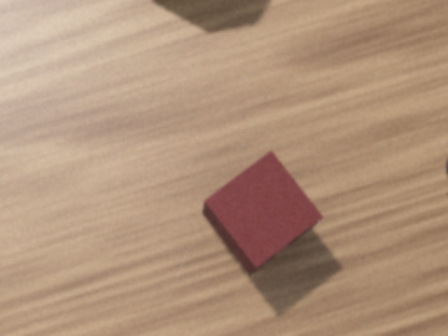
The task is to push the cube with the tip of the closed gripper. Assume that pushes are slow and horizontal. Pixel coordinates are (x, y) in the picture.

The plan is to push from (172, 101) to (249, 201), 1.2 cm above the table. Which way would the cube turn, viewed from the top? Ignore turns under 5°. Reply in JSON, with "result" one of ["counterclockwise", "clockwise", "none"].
{"result": "none"}
